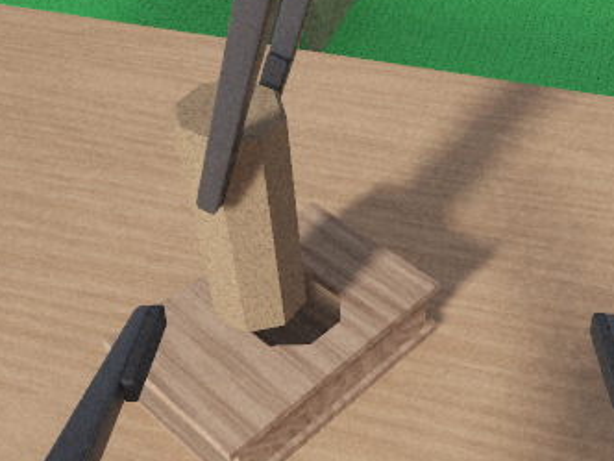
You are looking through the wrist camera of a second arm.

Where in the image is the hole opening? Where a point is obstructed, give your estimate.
[291, 308]

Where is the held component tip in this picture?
[259, 299]

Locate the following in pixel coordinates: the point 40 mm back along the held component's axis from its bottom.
[240, 185]

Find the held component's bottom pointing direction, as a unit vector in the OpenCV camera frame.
[-0.01, 0.69, 0.72]

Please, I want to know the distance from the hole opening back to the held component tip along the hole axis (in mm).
11.2 mm

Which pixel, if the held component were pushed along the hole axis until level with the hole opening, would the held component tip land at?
[264, 326]

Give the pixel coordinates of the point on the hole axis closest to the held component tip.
[288, 281]

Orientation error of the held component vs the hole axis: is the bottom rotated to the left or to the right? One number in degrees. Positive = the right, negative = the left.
0

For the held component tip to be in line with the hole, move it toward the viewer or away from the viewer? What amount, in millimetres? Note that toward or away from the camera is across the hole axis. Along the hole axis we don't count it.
away, 5.3 mm
